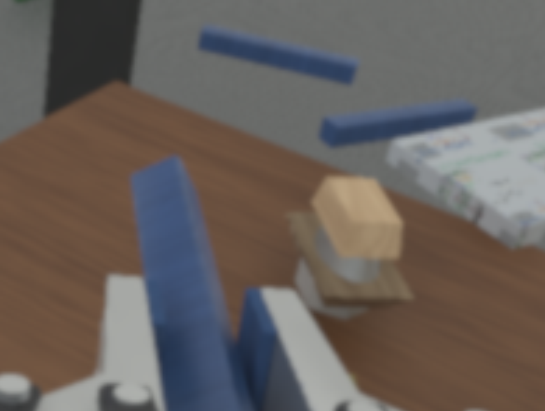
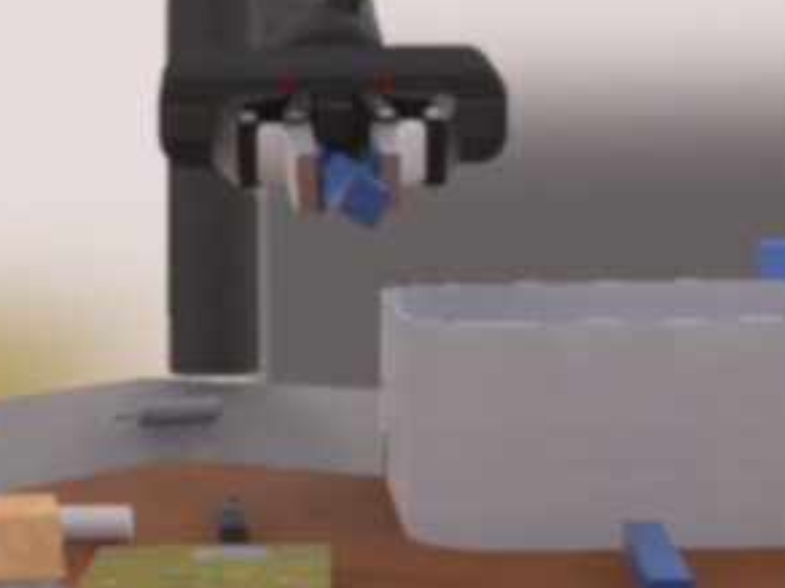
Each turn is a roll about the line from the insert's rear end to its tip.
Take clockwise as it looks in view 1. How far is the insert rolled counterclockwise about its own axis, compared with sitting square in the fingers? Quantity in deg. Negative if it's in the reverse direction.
+32

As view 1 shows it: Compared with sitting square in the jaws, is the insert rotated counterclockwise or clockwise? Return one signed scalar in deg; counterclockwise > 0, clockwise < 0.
+32

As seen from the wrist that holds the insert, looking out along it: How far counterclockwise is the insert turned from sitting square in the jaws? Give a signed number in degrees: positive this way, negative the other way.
+32

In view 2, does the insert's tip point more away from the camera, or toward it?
Toward

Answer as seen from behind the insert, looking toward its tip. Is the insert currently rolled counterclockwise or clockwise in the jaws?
Counterclockwise
